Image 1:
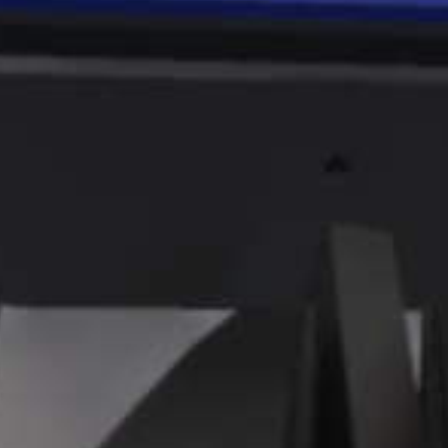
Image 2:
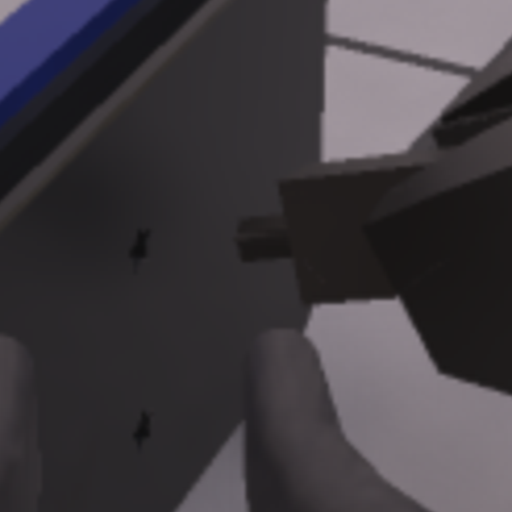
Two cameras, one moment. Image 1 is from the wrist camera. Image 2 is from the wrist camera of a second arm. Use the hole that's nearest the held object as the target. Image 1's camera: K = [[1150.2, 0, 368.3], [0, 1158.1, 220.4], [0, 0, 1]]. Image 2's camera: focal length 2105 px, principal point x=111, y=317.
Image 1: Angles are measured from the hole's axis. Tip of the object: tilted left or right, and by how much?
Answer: Left by 4°
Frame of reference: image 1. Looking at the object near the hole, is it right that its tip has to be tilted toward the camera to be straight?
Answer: Yes
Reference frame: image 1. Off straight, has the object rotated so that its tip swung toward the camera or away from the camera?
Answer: Away from the camera
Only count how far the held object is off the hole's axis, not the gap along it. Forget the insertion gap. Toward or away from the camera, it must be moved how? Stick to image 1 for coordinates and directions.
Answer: Away from the camera
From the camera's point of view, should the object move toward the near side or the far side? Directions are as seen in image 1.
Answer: Toward the far side.
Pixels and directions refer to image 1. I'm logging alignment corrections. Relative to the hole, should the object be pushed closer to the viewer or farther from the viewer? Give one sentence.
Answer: It should be pushed farther from the viewer.
